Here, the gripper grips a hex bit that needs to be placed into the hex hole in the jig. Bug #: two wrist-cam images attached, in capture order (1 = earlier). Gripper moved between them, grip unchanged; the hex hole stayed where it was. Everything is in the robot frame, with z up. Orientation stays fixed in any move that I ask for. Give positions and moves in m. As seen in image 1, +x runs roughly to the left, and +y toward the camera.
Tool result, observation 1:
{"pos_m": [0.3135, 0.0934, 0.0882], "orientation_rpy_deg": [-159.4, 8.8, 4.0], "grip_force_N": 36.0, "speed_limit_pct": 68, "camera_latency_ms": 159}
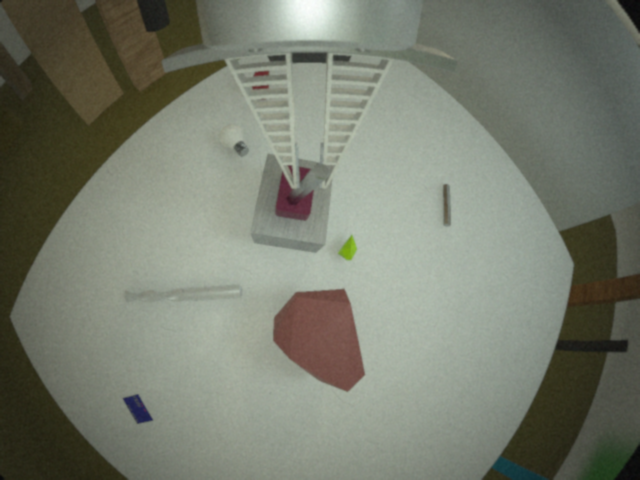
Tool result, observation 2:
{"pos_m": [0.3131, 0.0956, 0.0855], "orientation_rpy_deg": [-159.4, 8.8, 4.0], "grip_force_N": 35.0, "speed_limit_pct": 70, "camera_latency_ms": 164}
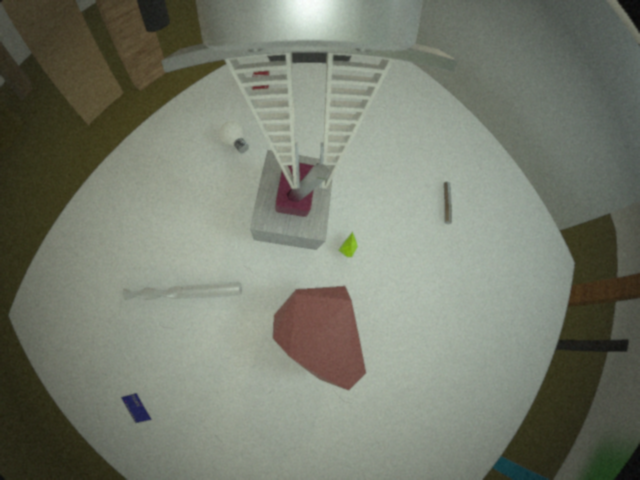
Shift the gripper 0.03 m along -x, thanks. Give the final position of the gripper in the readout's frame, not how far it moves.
[0.2831, 0.0956, 0.0855]
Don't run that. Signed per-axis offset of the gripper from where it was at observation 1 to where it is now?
[-0.0004, 0.0022, -0.0027]
